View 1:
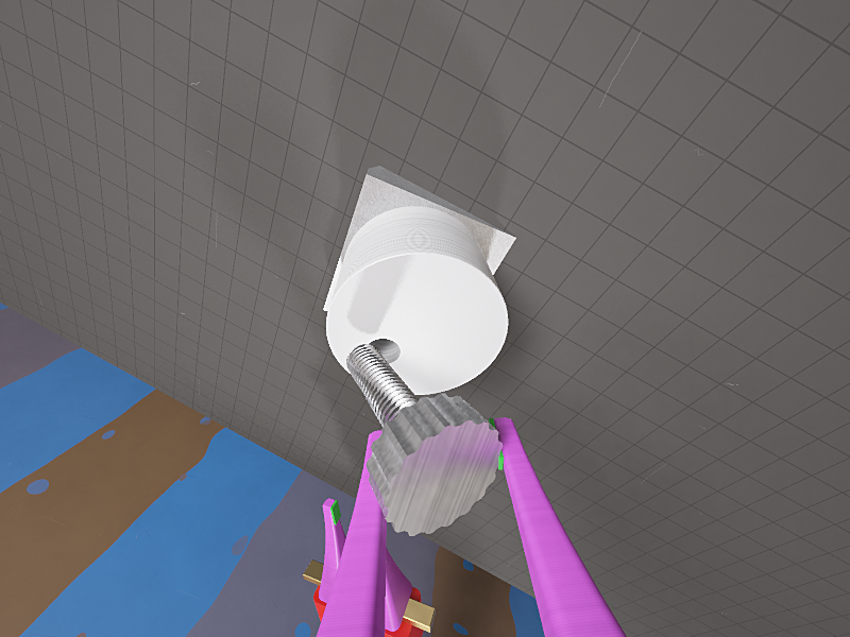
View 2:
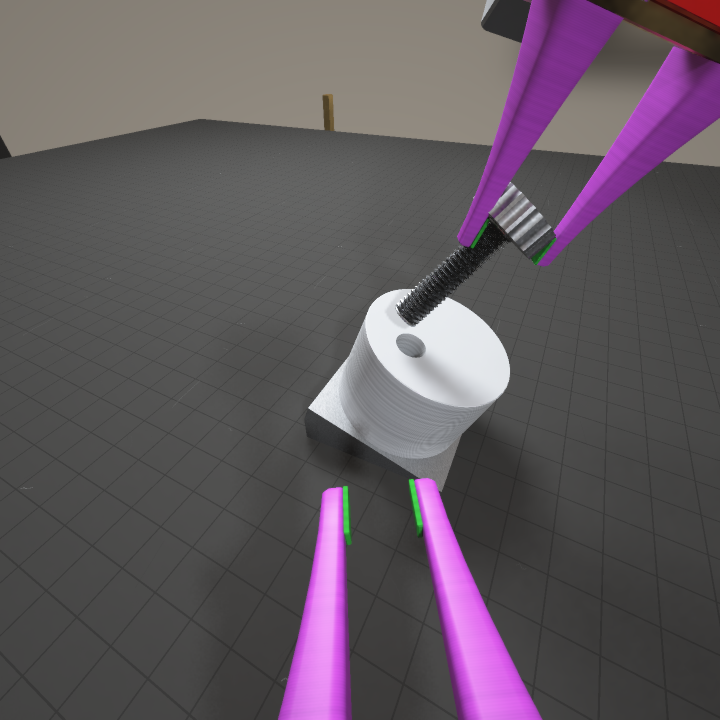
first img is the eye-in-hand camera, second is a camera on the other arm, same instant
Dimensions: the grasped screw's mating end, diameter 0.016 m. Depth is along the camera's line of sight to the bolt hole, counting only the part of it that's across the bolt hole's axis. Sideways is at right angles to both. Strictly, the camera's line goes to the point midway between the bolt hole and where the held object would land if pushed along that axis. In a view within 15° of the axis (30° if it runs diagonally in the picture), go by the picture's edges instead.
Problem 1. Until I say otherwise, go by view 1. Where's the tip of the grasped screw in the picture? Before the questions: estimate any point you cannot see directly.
[362, 358]
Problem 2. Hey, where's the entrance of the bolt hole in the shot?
[383, 351]
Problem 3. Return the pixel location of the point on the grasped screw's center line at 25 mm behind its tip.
[382, 386]
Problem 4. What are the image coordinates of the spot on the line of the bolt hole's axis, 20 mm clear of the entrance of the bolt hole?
[381, 381]
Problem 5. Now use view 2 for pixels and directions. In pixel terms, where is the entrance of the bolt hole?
[411, 345]
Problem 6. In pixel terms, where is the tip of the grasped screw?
[404, 316]
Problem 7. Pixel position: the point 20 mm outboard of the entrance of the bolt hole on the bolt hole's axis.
[426, 319]
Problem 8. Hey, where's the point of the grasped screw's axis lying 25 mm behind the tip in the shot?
[440, 283]
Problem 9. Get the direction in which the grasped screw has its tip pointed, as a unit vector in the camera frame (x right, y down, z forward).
[-0.67, 0.61, 0.43]
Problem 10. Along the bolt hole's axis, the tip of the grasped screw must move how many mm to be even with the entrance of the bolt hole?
12.2 mm
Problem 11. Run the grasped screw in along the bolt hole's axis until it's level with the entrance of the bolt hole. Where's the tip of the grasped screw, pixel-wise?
[396, 332]
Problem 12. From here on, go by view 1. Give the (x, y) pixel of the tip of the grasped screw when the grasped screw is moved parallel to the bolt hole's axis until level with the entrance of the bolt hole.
[364, 341]
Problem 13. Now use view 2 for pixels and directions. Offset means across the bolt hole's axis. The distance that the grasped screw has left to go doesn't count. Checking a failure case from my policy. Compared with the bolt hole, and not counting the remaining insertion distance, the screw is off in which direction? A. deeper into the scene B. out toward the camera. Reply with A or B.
A
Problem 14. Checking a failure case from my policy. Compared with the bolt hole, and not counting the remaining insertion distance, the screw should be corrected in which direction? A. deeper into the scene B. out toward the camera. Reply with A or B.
B
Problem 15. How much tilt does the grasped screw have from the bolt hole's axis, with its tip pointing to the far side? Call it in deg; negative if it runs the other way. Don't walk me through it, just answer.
-21
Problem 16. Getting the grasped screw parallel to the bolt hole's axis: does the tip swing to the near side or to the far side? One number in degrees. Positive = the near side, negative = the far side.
-21
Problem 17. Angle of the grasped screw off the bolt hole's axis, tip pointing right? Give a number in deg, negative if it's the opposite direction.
-19
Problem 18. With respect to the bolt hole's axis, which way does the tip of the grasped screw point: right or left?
Left
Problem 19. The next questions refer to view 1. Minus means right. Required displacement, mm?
-9.5 mm
